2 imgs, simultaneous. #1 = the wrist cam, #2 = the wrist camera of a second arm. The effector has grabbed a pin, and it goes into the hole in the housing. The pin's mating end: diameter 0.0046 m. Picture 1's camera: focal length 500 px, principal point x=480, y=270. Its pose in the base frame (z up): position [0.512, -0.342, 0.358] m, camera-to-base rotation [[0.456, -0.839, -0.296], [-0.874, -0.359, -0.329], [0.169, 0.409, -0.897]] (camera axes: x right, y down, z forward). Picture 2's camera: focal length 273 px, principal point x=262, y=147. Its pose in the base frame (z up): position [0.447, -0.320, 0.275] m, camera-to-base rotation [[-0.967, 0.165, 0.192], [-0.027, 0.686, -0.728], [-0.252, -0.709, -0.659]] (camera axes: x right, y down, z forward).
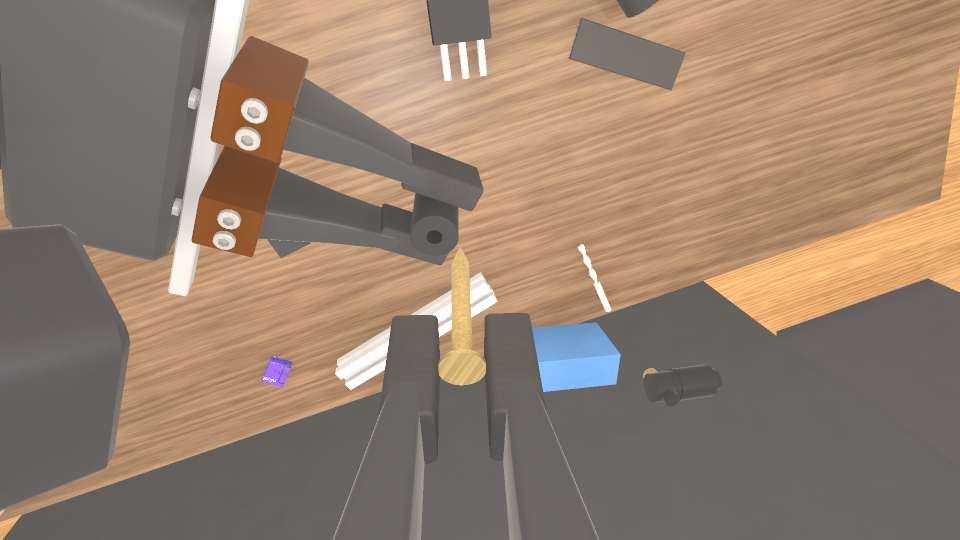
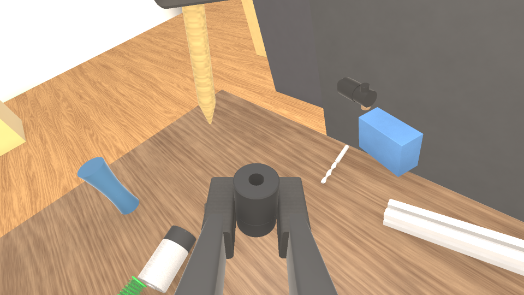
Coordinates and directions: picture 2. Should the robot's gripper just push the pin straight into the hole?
Not yet. Move the pin 12.6 mm right and 4.0 mm toward the camera. Then slide it straight in.
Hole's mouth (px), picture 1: x=434, y=237
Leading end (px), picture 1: x=460, y=249
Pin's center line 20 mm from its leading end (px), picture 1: x=460, y=297
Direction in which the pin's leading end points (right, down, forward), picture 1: [-0.04, -0.62, 0.79]
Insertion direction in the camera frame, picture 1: [-0.04, -0.62, 0.79]
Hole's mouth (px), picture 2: x=256, y=179
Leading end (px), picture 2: x=210, y=123
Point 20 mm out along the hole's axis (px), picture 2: x=256, y=132
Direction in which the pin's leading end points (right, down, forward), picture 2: [-0.01, 0.73, 0.69]
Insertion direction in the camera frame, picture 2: [-0.01, 0.73, 0.69]
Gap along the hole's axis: 21.3 mm
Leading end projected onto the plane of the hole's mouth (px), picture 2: x=217, y=173
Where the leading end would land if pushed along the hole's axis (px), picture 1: x=459, y=208
